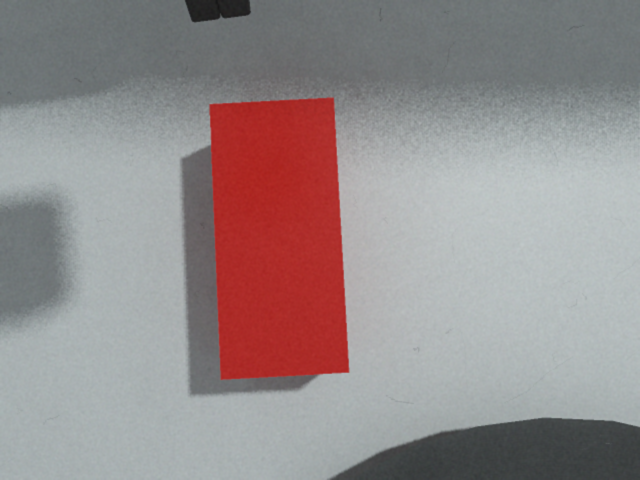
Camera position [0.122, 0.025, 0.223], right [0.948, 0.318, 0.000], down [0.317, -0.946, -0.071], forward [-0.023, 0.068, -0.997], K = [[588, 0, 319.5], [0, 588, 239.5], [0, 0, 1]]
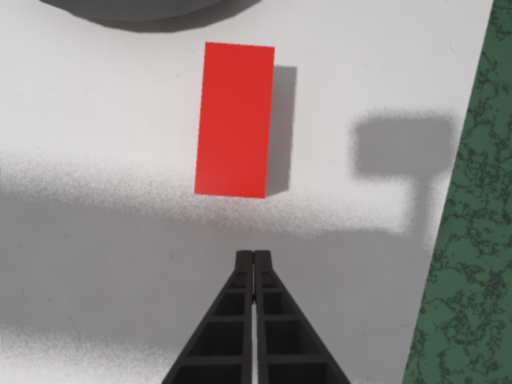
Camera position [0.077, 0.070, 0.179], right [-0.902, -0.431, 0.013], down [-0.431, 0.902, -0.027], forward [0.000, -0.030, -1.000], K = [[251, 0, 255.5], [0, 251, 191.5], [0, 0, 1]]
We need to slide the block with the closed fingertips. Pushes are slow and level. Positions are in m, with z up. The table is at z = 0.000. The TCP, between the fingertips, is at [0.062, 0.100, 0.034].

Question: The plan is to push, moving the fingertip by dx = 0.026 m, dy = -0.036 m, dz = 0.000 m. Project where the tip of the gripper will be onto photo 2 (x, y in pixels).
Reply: [239, 182]

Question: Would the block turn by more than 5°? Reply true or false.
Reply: false

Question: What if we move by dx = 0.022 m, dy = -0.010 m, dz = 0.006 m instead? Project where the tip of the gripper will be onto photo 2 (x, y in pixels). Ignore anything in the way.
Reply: [225, 227]
